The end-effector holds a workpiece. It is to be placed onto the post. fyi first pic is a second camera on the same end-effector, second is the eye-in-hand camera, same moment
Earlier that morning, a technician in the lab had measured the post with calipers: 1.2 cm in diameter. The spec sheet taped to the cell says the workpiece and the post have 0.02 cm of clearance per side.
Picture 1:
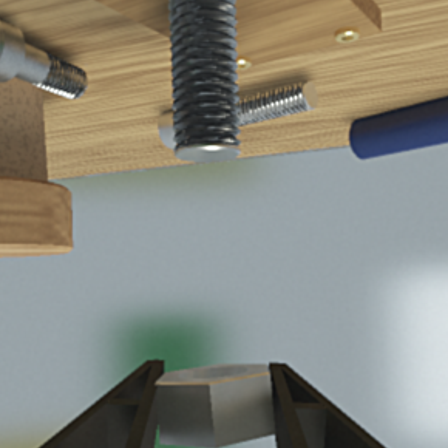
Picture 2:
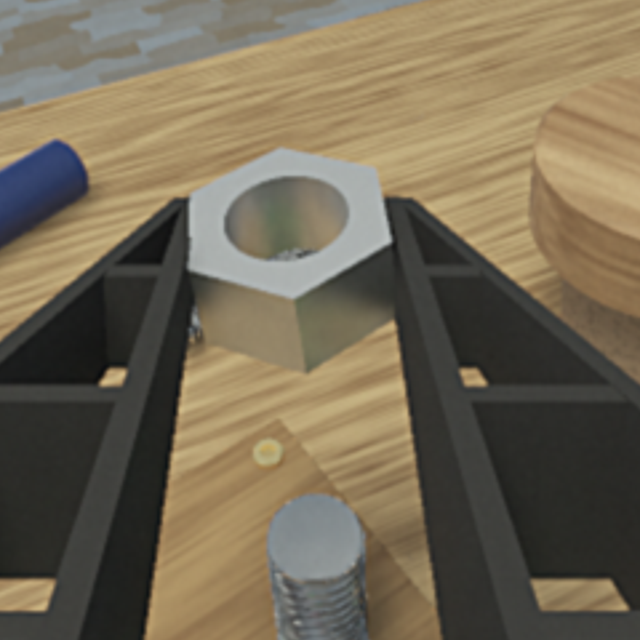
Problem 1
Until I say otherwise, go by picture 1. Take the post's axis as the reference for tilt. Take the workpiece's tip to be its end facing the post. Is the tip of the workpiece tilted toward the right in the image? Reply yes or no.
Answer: no
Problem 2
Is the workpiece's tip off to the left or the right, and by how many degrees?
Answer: The left, 4°
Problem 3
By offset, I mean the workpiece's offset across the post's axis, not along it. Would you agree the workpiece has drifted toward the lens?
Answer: No
